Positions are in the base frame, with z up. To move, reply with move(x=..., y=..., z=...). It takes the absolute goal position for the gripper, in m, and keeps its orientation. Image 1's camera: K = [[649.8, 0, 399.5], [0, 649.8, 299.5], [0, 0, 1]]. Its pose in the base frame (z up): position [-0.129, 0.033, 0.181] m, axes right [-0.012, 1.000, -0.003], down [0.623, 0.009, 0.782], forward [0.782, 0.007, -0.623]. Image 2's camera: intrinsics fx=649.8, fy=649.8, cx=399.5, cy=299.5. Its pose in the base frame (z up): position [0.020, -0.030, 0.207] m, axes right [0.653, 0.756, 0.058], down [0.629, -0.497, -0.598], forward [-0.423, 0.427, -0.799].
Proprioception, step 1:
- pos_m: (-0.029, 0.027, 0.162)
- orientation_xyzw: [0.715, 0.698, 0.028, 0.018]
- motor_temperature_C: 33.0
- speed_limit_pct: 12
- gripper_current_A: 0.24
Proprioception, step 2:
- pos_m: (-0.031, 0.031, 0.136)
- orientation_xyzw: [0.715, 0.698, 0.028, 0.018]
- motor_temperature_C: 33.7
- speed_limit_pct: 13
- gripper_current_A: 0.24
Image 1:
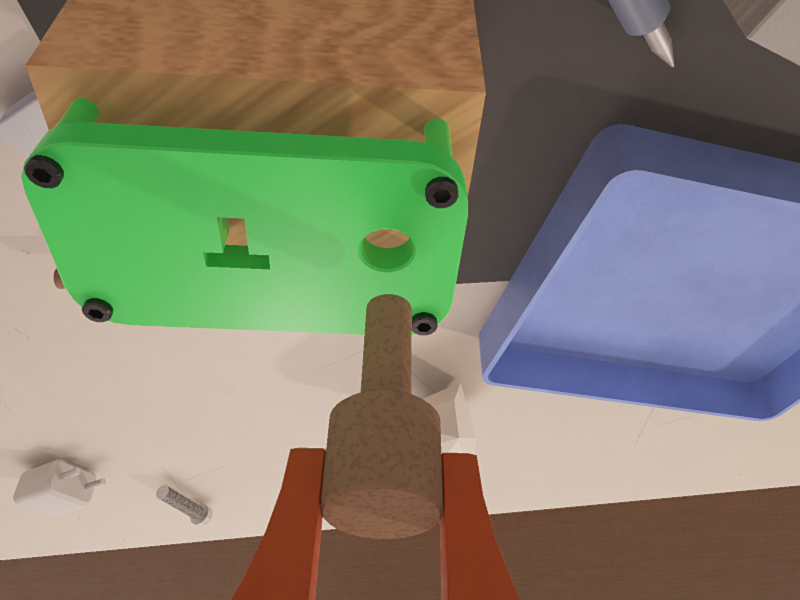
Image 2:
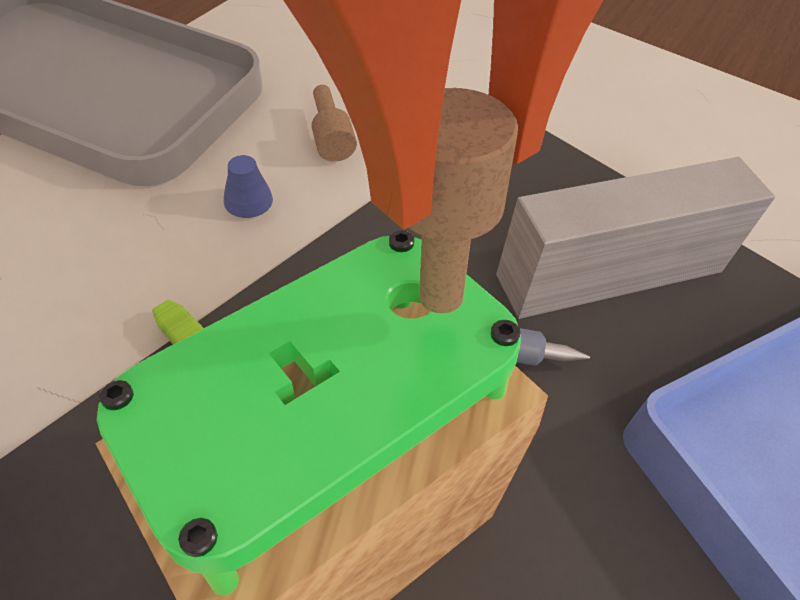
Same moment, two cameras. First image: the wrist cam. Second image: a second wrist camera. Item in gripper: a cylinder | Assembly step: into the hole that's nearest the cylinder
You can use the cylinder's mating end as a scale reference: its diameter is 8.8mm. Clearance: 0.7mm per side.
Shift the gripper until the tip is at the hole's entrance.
move(x=-0.039, y=0.030, z=0.128)
